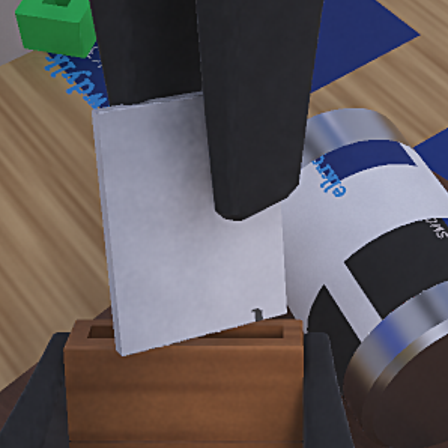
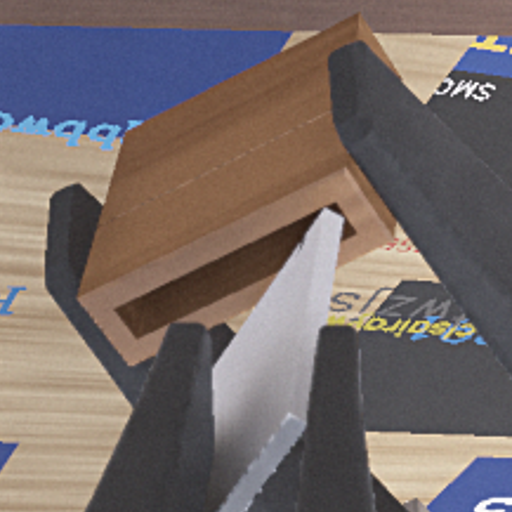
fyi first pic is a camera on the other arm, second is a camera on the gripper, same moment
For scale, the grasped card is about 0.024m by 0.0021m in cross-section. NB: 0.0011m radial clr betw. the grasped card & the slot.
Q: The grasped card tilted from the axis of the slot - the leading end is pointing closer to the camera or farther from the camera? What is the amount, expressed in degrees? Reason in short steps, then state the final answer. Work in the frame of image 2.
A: If it were straight, the grasped card would be seen about 34° from end-on
It's seen about 36° from end-on
Its back end leans 36 - 34 = 2° farther from the camera, so its leading end points closer to the camera
Answer: 2° closer
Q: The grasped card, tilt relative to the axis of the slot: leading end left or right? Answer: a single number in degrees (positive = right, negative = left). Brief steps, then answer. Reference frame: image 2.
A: Leading end at (275, 296)
30 mm back along its center line: (235, 495)
If it were straight, that would be at (248, 488)
The difference has a component of 12.7 px left
At about 11.51 px/mm, that's 12.7 / 11.51 = 1.1 mm
Its back end leans asin(1.1 / 30) = 2° that way, so its leading end points right
Answer: 2
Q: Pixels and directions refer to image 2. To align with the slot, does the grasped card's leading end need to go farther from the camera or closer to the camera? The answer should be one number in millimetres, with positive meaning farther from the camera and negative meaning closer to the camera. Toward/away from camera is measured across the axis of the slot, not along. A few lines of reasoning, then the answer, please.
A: Image 2: leading end at (275, 296), slot at (234, 271)
Image 1: leading end at (203, 332), slot at (186, 332)
Let g be the gap along the axis, d the offset away from image 2's camera, and s the offset to the right in image 2
s ≈ 4.4 mm
In image 2 it looks 1.7 mm out along the axis: 0.55 g + 0.83 d - 0.02 s = 1.7
In image 1 it looks -0.2 mm out along the axis: 0.92 g - 0.28 d - 0.28 s = -0.2
Solving: g = 1.5 mm, d = 1.2 mm
Answer: -1.2
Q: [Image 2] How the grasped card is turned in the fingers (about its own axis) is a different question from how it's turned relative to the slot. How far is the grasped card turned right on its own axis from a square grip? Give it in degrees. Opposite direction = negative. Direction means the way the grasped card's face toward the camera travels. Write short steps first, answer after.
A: Across its leading end, its midline runs from (265, 291) to (284, 301)
Square in the fingers, that would run from (264, 295) to (285, 296)
So it's rolled about 30° right
Answer: 30
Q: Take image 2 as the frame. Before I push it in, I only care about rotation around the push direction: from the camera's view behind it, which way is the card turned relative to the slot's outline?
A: Counterclockwise
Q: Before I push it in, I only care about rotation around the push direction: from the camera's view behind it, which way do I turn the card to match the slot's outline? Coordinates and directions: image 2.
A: Clockwise
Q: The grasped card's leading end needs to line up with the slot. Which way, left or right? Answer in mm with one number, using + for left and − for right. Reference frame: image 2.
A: 4.4
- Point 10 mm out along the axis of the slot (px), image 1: (184, 262)
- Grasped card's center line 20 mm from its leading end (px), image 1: (192, 187)
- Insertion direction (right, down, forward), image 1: [0.00, 0.95, 0.32]
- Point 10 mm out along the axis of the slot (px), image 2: (224, 329)
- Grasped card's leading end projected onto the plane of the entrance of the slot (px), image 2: (276, 287)
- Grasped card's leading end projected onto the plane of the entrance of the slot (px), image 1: (204, 343)
